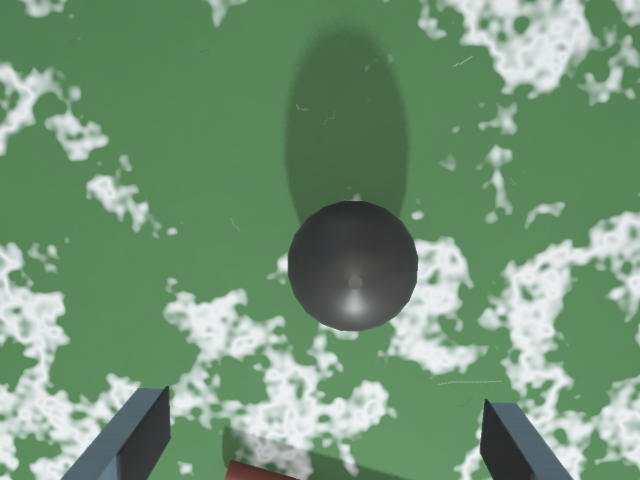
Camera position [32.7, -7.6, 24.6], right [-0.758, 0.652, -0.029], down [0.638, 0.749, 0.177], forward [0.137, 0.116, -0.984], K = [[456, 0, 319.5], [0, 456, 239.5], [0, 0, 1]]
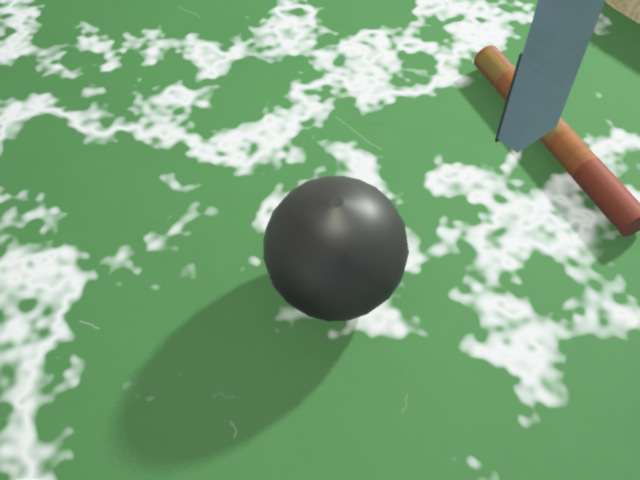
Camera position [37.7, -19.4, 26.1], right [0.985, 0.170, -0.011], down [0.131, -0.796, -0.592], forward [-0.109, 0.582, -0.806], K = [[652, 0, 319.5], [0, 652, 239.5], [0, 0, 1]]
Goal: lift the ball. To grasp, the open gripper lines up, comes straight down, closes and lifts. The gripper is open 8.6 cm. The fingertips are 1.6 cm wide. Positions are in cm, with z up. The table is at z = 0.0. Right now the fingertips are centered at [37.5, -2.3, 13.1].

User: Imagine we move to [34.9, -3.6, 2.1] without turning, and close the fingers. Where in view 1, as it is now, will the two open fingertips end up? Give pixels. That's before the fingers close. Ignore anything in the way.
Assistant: [265, 244] and [437, 250]

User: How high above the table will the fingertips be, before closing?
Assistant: 2.1 cm

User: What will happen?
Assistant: It's held firmly, and lifts cleanly.

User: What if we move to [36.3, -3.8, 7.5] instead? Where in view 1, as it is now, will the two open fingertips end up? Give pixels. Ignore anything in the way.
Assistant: [217, 289] and [438, 297]

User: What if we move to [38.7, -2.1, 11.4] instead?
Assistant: [168, 410] and [440, 422]

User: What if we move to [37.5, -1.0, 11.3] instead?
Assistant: [218, 410] and [489, 422]

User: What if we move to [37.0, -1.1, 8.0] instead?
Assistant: [246, 356] and [469, 364]

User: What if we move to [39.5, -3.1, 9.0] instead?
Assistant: [157, 369] and [390, 378]
